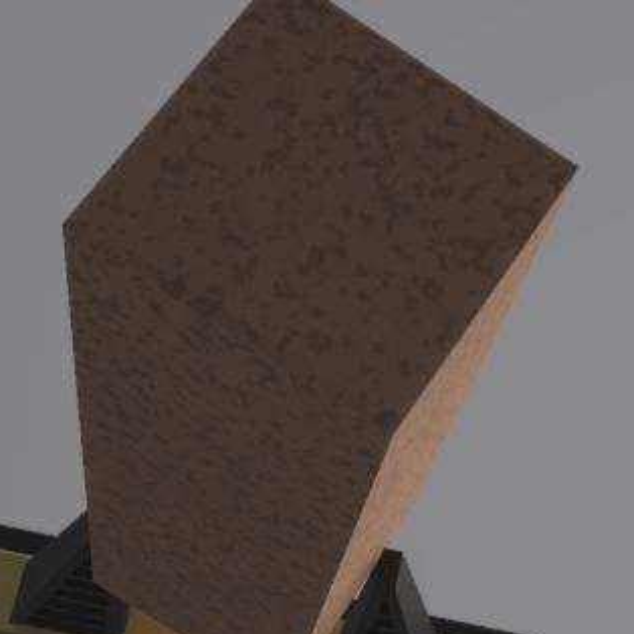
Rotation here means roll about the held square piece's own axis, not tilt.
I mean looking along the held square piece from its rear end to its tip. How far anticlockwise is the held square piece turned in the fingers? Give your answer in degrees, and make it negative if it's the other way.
21
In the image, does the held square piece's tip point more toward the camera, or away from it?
toward
